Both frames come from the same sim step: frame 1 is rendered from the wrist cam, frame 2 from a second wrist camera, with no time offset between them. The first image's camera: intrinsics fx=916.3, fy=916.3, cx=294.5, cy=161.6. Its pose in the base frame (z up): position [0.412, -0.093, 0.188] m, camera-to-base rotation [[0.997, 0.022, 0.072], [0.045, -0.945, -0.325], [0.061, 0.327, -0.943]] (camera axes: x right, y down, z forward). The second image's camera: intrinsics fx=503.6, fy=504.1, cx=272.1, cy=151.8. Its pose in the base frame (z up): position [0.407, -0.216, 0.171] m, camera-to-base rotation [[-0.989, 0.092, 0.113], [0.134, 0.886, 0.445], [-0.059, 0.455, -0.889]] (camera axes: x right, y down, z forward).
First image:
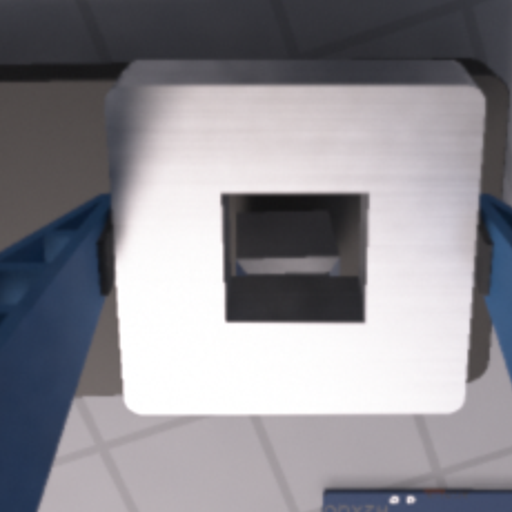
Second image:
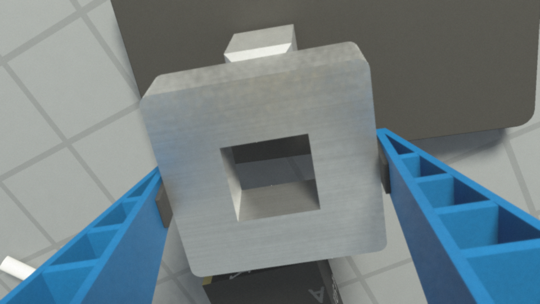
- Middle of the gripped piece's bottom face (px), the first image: [294, 217]
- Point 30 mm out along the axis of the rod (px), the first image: [299, 405]
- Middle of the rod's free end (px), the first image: [288, 309]
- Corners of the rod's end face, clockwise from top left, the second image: [231, 62], [285, 53], [293, 104], [242, 111]
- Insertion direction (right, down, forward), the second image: [0.06, -0.45, 0.89]
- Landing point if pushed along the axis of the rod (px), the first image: [293, 210]
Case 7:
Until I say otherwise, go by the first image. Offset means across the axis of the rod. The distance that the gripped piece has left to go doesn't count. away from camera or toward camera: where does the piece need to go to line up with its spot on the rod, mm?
away from camera, 19.0 mm
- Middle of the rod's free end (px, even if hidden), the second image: [263, 83]
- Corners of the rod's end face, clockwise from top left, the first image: [247, 274], [329, 272], [328, 344], [248, 346]
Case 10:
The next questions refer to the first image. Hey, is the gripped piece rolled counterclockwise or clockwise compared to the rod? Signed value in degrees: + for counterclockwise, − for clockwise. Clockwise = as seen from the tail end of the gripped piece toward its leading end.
0.0
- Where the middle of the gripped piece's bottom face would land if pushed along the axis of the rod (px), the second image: [272, 146]
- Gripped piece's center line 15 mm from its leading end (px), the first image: [294, 255]
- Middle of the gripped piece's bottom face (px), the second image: [271, 151]
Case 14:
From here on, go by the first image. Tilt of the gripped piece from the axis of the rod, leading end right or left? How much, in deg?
Right, 3.5°
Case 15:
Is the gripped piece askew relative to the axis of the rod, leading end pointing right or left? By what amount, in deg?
Right, 3.5°
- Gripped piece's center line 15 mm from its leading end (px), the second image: [271, 176]
